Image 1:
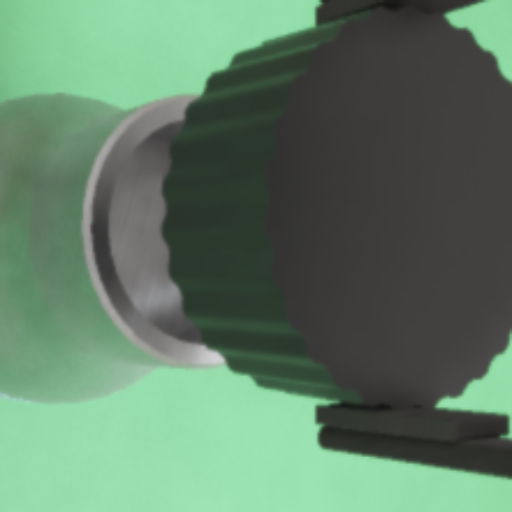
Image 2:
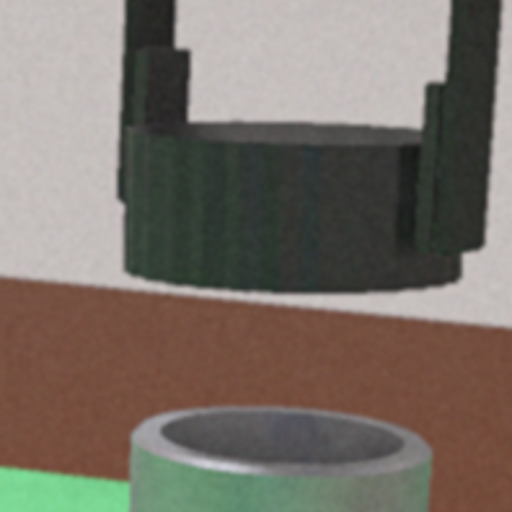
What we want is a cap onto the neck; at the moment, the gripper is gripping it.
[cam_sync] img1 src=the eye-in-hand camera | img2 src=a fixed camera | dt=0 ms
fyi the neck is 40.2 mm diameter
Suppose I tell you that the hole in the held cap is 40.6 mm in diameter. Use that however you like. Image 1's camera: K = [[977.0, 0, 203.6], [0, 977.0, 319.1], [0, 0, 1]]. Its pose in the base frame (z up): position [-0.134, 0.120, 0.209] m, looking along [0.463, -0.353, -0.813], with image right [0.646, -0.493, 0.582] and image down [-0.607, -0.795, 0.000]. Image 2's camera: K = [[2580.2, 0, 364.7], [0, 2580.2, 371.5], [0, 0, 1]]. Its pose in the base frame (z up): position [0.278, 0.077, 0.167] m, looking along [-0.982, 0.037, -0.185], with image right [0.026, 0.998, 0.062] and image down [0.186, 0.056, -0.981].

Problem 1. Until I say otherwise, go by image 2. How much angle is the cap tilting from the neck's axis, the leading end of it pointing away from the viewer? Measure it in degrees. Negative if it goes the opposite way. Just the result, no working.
-1.7
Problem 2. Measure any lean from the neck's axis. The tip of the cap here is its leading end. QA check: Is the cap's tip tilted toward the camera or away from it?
The tip is tilted 1.7° toward the camera.
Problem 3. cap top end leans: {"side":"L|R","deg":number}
{"side":"L","deg":2.0}
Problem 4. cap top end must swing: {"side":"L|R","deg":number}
{"side":"R","deg":2.0}
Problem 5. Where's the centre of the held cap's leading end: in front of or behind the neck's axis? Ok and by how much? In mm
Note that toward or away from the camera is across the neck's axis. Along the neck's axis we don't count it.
0 mm
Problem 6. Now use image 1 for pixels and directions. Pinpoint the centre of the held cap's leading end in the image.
[309, 218]
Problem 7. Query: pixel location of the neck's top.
[207, 232]
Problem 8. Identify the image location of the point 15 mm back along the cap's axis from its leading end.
[396, 212]
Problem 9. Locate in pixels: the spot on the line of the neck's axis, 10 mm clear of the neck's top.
[249, 226]
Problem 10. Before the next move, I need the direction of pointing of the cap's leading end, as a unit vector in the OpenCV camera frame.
[-0.58, -0.05, 0.81]
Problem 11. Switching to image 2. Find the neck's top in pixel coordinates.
[282, 436]
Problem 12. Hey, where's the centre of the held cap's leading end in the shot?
[292, 273]
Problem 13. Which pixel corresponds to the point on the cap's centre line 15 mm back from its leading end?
[295, 159]
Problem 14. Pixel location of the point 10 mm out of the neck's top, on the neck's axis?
[286, 363]
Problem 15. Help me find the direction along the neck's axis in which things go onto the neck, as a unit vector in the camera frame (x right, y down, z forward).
[-0.06, 0.98, 0.18]
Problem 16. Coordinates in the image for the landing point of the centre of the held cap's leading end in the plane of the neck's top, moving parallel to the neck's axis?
[283, 436]
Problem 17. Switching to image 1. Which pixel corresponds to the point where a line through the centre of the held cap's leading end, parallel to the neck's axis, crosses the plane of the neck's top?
[207, 230]
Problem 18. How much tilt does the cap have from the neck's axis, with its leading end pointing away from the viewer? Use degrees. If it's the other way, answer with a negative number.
+0.5
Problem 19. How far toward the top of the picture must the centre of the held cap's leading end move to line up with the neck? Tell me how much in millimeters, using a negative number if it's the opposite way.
0
